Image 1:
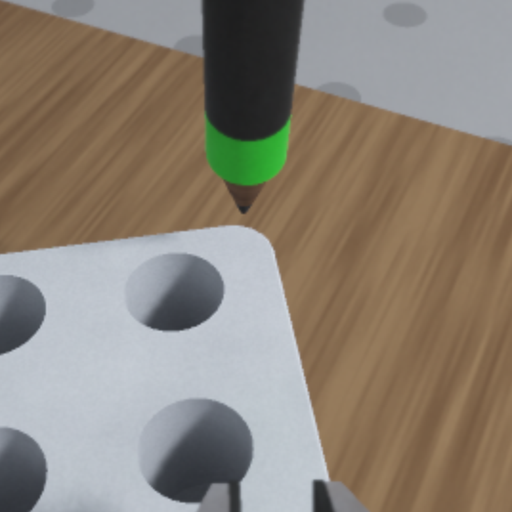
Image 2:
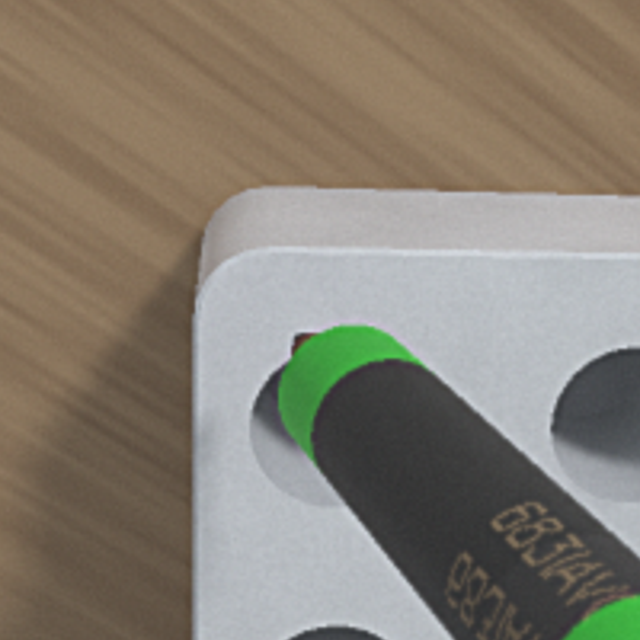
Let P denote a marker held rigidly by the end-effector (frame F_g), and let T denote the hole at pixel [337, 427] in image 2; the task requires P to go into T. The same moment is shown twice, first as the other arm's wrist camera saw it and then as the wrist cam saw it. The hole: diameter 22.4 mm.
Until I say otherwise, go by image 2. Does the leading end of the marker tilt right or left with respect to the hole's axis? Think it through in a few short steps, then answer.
Leading end at [299, 339]
50 mm back along its center line: [430, 478]
If it were straight, that would be at [312, 487]
The difference has a component of 118.9 px right
At about 10.82 px/mm, that's 118.9 / 10.82 = 11.0 mm
Its rear end leans asin(11.0 / 50) = 13° that way, so its leading end points left
So: Left
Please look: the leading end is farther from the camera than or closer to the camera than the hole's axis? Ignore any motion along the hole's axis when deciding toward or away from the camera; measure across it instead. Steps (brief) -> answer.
Image 2: leading end at [299, 339], hole at [337, 427]
Image 1: leading end at [243, 210], hole at [174, 290]
Let g be the gap along the axis, d the offset away from image 2's camera, and s the offset to the right in image 2
s ≈ -3.4 mm
In image 2 it looks -11.0 mm out along the axis: 0.32 g + 0.95 d + 0.02 s = -11.0
In image 1 it looks 15.0 mm out along the axis: 0.63 g - 0.1 d - 0.77 s = 15.0
Solving: g = 16.9 mm, d = -17.2 mm
So: Closer
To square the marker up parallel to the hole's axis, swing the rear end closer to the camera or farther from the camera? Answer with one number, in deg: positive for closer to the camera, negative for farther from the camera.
1
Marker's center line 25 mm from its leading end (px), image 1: [246, 140]
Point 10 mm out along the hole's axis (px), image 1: [170, 261]
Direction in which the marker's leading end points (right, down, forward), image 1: [-0.02, 0.47, 0.88]
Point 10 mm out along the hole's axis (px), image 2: [341, 453]
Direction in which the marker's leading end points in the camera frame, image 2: [-0.45, -0.26, 0.85]
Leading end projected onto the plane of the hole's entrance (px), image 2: [296, 303]
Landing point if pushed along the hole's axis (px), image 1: [244, 262]
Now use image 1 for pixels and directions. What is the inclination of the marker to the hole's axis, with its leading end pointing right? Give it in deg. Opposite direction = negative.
-1
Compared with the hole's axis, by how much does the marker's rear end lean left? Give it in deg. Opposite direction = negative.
-1
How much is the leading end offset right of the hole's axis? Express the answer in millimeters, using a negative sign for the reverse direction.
16.3
